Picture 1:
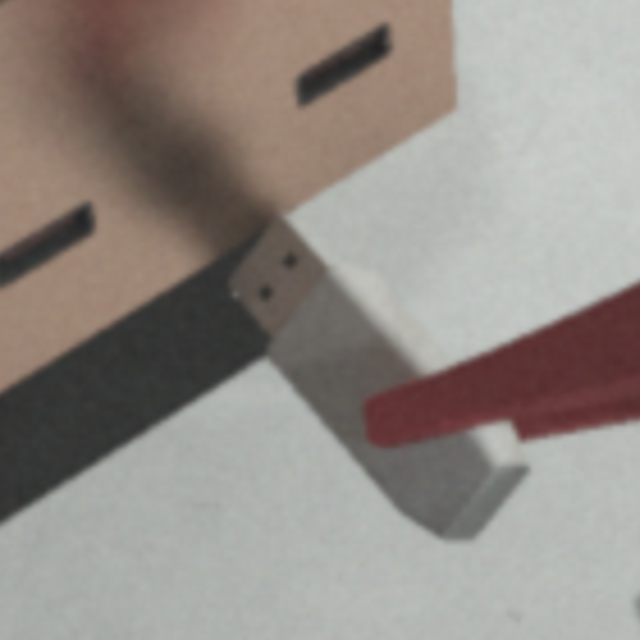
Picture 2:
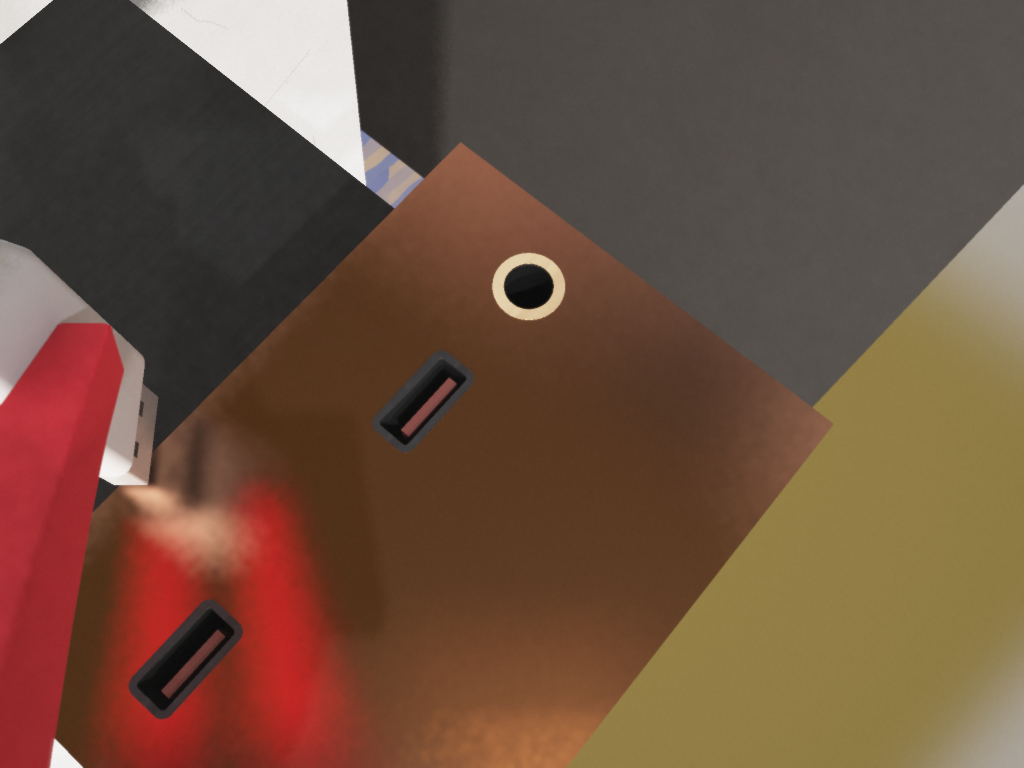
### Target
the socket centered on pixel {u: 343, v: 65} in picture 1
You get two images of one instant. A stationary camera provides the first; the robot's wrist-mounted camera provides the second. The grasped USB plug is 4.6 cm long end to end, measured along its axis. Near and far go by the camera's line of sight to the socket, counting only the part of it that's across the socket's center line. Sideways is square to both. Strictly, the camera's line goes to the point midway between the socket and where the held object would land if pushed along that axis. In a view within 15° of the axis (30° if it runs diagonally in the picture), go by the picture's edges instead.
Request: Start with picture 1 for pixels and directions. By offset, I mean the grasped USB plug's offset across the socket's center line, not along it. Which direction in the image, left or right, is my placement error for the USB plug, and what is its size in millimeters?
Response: Left, 22.8 mm

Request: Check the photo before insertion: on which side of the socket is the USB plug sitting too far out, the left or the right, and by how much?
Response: The left, 22.8 mm

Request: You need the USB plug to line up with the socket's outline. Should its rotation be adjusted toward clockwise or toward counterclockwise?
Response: It should be adjusted toward clockwise.

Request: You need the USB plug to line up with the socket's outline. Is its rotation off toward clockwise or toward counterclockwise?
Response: It's off toward counterclockwise.

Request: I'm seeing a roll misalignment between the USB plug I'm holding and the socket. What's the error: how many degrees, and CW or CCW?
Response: 40° CCW

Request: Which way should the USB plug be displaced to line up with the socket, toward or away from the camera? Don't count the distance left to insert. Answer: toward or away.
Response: toward

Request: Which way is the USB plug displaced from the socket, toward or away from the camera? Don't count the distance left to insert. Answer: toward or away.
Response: away
